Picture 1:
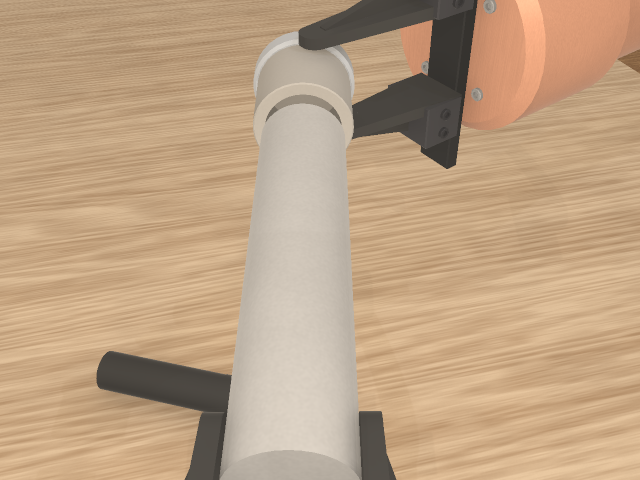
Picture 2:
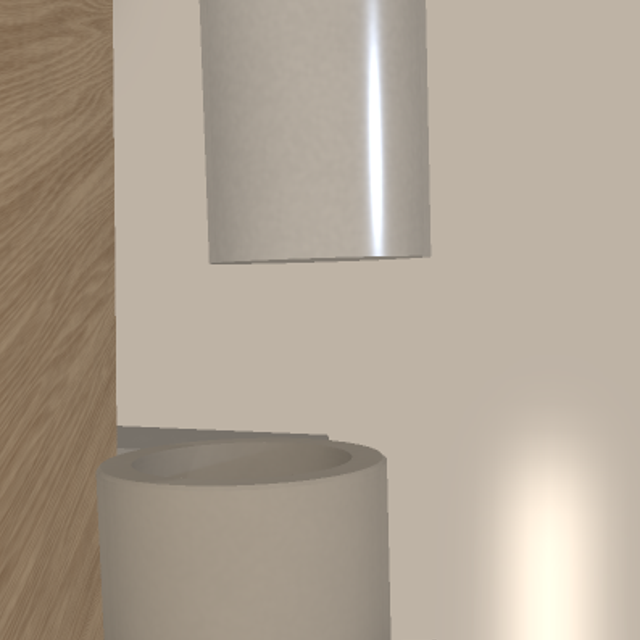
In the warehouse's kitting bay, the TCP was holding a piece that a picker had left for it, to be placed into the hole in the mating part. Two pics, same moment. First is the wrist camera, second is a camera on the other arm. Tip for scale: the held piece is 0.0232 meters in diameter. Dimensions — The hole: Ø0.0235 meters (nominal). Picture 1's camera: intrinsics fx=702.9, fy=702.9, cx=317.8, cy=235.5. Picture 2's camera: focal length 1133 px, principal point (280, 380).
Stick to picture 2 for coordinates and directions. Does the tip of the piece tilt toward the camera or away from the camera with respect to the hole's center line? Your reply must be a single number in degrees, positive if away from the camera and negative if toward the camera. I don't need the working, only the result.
-0.6
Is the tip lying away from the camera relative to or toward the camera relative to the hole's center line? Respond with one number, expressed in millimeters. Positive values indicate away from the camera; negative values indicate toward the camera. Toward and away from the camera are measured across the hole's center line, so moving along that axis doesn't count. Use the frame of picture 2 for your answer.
-0.5
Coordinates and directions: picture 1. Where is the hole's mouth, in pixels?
(303, 128)
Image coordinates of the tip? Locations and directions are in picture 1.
(303, 140)
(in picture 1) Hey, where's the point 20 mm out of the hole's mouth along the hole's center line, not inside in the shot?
(302, 166)
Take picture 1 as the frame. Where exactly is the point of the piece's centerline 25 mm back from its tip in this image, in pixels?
(301, 195)
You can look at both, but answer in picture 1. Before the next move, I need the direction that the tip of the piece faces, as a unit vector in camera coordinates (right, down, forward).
[0.00, -0.64, 0.77]
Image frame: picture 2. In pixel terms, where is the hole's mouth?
(242, 459)
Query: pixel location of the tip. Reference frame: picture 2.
(319, 260)
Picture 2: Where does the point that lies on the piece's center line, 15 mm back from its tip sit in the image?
(315, 114)
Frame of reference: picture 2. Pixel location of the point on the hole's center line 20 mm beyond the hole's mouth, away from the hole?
(235, 271)
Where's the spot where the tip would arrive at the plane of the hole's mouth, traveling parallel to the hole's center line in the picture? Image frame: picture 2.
(325, 457)
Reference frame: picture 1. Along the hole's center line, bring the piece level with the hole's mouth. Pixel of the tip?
(303, 103)
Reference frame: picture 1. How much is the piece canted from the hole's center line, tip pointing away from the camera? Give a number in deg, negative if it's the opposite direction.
0.0
